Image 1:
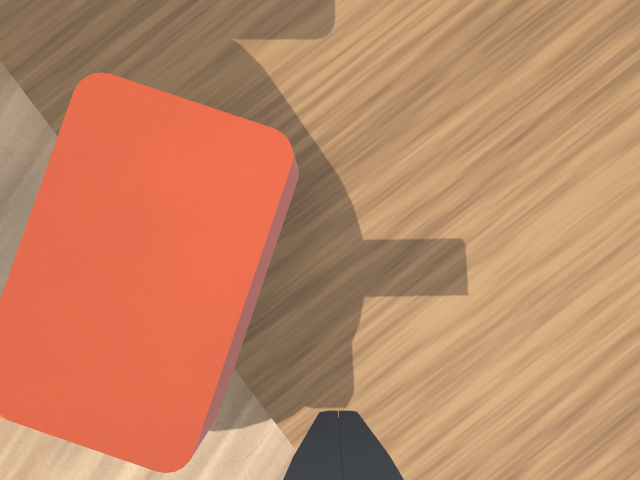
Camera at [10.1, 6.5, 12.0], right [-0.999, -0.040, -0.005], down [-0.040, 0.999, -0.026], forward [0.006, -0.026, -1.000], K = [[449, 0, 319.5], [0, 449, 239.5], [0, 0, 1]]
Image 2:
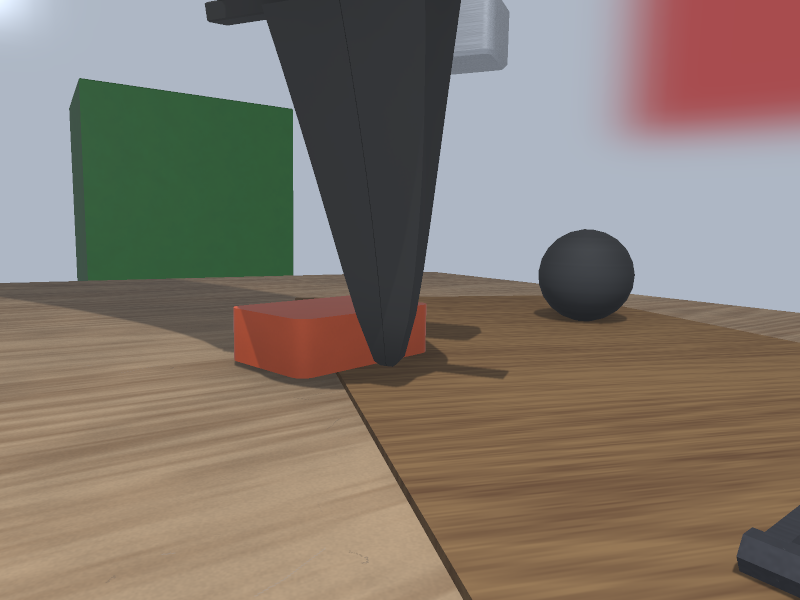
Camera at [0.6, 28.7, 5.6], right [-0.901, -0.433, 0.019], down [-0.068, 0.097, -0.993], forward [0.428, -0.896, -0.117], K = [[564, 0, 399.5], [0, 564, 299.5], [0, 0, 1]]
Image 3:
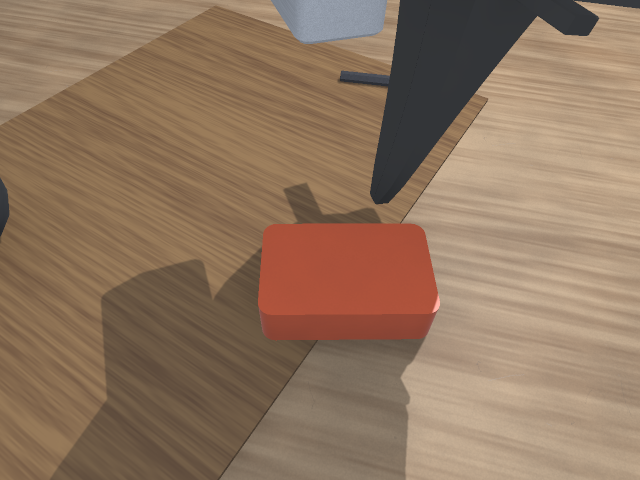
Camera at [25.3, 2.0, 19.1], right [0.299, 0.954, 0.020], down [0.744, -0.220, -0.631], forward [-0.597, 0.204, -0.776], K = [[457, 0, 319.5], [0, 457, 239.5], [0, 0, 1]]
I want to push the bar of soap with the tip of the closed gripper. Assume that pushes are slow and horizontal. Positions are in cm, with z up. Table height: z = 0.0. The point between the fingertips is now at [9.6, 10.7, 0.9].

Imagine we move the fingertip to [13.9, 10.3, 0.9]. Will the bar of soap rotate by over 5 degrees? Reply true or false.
true
